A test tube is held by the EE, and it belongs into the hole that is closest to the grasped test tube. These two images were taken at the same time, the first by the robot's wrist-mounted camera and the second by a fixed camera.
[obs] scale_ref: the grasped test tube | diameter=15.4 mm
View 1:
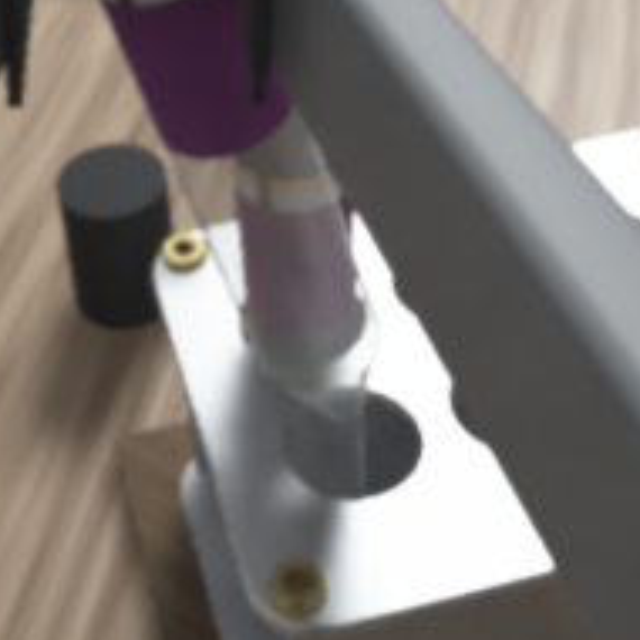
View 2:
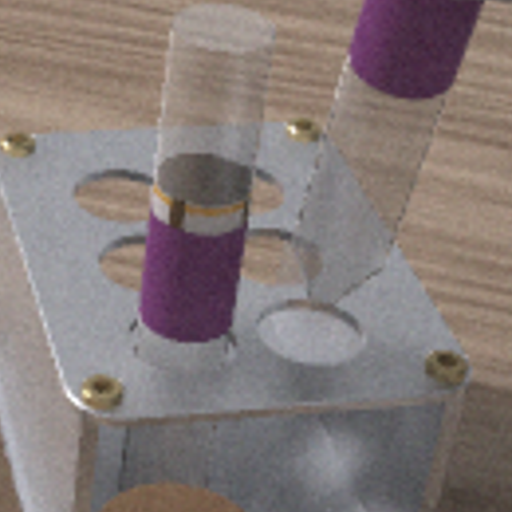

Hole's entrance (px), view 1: [353, 441]
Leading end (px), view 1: [346, 410]
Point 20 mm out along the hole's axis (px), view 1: [347, 327]
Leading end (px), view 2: [320, 302]
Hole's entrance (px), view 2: [310, 331]
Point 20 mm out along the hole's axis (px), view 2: [329, 232]
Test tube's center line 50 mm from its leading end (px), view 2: [398, 74]
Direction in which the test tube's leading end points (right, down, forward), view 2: [-0.09, 0.67, 0.74]
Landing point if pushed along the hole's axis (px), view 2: [315, 333]
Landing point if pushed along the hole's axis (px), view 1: [348, 445]

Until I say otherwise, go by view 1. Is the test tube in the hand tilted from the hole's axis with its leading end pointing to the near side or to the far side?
Far side

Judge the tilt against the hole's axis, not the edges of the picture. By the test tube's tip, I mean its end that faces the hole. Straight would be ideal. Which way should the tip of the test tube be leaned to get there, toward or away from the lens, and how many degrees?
Toward the lens, 3.9°

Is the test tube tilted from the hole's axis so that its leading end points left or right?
Right

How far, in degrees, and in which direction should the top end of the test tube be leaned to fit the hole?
12.5° to the right

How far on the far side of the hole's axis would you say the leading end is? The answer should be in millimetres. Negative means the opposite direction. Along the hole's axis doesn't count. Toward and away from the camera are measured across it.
-1

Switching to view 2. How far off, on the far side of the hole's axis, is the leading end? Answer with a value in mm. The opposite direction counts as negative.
0
